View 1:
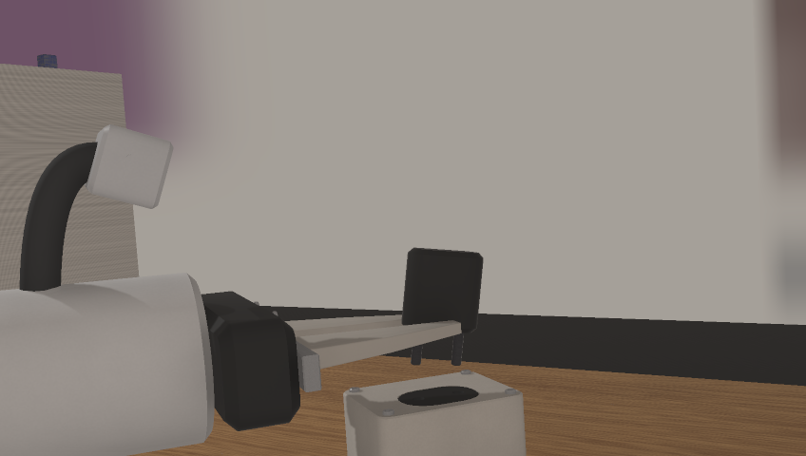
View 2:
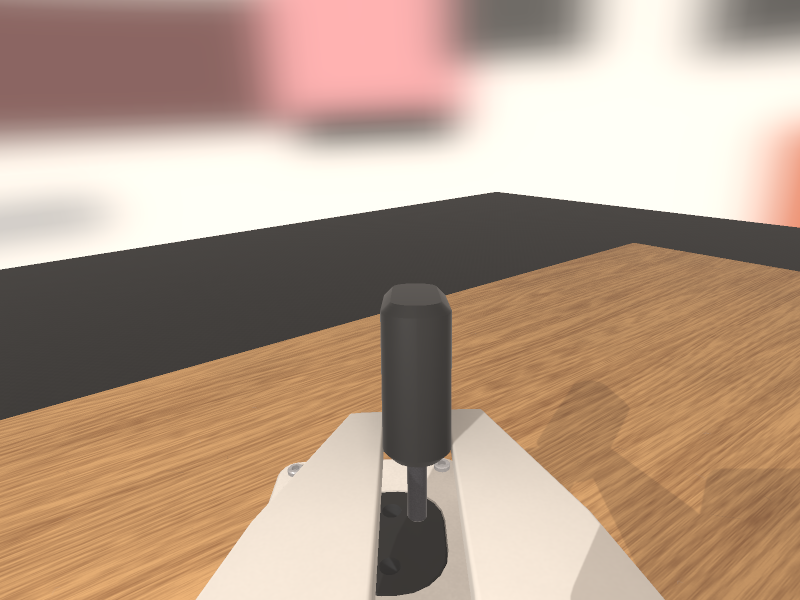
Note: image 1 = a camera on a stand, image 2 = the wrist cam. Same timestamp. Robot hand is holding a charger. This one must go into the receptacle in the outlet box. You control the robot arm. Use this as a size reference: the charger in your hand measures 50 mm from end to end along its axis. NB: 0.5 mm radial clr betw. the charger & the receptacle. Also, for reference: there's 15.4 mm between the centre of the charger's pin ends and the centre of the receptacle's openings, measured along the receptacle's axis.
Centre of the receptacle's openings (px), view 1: (438, 395)
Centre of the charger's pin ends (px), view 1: (435, 364)
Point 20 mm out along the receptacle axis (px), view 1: (435, 350)
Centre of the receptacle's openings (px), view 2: (390, 536)
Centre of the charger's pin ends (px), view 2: (416, 494)
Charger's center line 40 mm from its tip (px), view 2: (415, 334)
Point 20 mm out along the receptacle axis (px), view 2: (386, 471)
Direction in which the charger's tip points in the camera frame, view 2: [0.01, 0.98, 0.18]
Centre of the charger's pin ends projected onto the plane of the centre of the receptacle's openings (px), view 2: (418, 545)
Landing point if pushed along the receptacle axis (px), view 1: (438, 400)

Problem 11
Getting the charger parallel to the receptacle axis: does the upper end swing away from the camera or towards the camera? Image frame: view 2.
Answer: Towards

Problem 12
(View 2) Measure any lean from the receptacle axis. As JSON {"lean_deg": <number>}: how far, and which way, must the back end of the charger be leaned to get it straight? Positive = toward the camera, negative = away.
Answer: {"lean_deg": 9}

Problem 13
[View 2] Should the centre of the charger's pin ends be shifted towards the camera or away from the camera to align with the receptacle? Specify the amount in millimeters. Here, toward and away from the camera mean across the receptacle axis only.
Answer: Away, 3.5 mm

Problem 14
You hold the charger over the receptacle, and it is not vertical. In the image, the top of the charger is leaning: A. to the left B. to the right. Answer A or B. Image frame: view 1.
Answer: B

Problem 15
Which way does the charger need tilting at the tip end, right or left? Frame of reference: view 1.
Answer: Right

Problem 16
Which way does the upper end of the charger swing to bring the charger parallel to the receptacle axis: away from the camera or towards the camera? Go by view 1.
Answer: Towards
